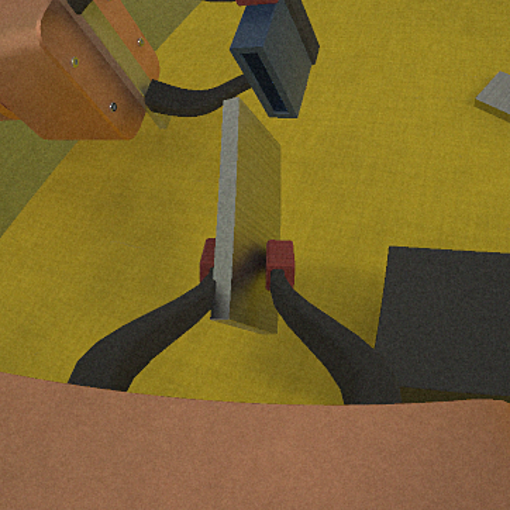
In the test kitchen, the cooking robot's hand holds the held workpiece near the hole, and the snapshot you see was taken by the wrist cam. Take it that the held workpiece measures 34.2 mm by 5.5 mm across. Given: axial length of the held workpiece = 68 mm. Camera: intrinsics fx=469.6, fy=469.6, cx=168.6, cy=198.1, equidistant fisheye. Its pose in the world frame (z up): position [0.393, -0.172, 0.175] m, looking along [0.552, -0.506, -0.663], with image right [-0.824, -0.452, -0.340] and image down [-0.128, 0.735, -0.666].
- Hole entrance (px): x=266, y=85
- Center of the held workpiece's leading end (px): x=254, y=124
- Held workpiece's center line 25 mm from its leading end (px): x=253, y=191
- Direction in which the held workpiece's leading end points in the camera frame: [0.09, -0.93, 0.37]
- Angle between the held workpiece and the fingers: 46°
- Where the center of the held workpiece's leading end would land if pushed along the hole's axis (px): x=269, y=77
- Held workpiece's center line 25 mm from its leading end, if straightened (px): x=232, y=188

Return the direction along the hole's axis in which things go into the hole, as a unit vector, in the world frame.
[0.00, -0.96, 0.27]

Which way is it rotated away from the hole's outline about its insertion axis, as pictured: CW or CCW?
CCW

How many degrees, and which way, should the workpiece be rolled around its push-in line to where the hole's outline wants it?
3° clockwise.

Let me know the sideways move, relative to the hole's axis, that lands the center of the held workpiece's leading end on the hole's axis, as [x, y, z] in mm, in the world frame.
[2.7, -1.2, -4.5]

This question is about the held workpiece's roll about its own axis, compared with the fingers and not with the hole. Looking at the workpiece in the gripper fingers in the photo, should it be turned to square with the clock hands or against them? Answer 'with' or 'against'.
with

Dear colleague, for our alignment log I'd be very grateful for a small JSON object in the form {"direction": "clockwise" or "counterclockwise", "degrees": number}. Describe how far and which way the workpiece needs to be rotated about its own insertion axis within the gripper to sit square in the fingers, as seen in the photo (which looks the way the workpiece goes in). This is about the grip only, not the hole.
{"direction": "clockwise", "degrees": 24}

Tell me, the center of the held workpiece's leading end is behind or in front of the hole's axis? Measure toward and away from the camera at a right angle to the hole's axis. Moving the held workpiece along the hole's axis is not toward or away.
In front

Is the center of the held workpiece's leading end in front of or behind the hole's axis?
In front

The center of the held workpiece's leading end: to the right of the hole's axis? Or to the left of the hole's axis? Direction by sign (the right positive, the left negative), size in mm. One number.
0

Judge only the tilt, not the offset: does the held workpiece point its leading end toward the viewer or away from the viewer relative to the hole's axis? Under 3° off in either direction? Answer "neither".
neither

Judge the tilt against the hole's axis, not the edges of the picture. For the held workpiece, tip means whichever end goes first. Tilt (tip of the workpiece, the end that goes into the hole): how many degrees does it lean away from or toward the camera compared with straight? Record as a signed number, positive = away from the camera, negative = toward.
2°

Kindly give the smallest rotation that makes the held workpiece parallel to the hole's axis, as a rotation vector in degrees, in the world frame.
[5, -4, -14]

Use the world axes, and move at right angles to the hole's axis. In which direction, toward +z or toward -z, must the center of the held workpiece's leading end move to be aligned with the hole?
-z

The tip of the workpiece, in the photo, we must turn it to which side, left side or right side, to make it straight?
right
